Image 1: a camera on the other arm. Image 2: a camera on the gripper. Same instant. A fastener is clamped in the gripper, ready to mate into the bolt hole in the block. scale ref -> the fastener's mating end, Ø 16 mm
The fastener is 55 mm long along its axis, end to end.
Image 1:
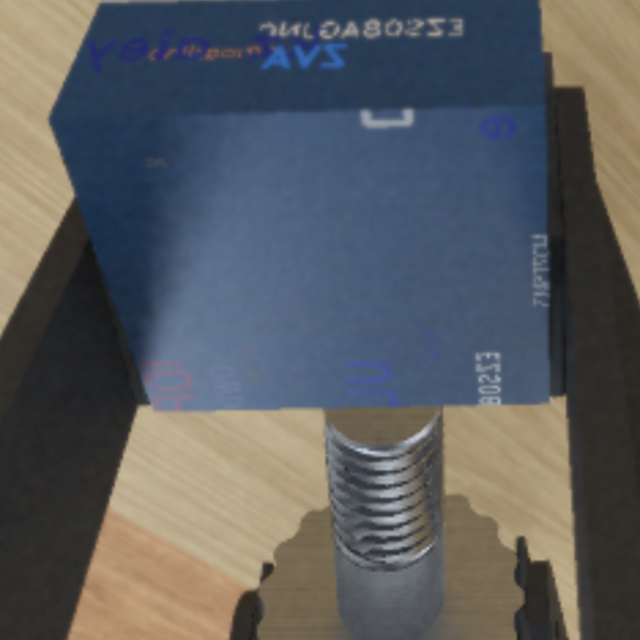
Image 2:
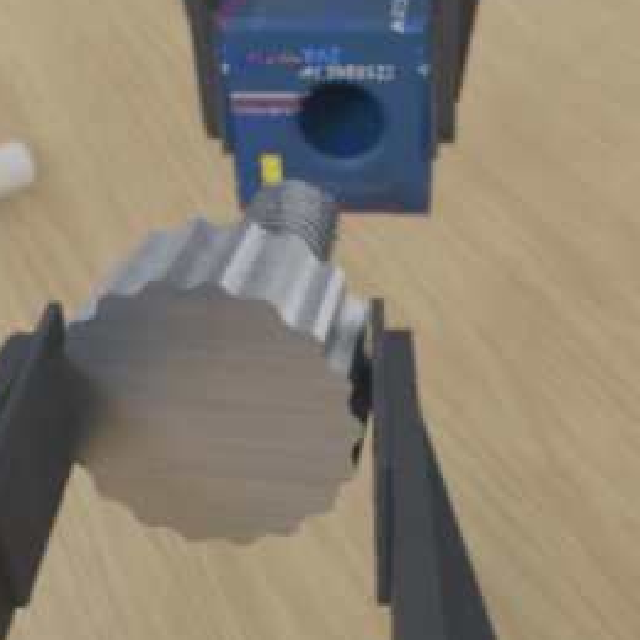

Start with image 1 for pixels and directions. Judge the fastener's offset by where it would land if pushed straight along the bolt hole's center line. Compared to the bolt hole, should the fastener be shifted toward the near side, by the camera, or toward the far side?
Toward the near side, 1 mm.
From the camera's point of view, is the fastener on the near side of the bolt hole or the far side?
The far side.
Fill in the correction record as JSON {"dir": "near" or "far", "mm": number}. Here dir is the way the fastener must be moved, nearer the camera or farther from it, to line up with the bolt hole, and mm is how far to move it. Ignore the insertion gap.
{"dir": "near", "mm": 1}
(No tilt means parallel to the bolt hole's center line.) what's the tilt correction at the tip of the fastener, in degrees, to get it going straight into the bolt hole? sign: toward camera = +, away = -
+9°
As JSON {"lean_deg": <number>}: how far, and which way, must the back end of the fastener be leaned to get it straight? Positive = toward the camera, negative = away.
{"lean_deg": -9}
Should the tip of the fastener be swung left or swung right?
It should be swung left.
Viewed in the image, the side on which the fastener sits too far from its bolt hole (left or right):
Left
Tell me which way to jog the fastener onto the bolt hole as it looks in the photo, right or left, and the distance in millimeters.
Right, 4 millimeters
